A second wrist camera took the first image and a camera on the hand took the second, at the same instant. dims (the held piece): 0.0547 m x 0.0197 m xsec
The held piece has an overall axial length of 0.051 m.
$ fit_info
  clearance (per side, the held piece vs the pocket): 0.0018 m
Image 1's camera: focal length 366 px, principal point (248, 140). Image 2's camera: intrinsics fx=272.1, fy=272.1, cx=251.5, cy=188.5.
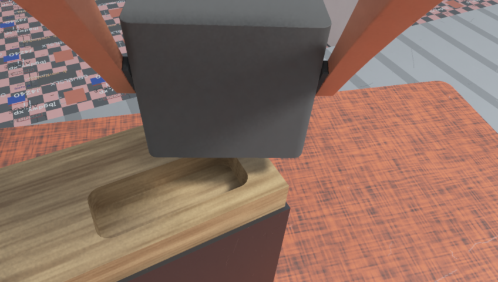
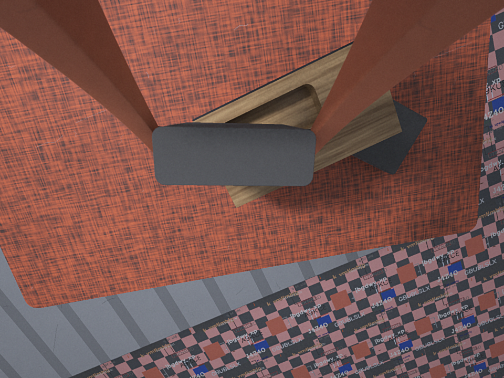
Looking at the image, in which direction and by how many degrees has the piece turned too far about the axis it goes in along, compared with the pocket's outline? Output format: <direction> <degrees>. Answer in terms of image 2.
clockwise 26
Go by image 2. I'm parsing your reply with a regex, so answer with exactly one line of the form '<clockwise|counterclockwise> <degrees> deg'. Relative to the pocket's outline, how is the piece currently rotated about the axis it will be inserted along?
clockwise 26 deg
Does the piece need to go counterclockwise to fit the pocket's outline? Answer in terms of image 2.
Yes
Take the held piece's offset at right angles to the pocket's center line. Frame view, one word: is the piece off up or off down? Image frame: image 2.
down
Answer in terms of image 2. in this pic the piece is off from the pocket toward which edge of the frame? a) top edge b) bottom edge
b
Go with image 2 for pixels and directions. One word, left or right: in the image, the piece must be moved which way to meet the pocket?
right
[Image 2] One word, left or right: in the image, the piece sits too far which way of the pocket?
left
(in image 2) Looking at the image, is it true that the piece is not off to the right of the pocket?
Yes
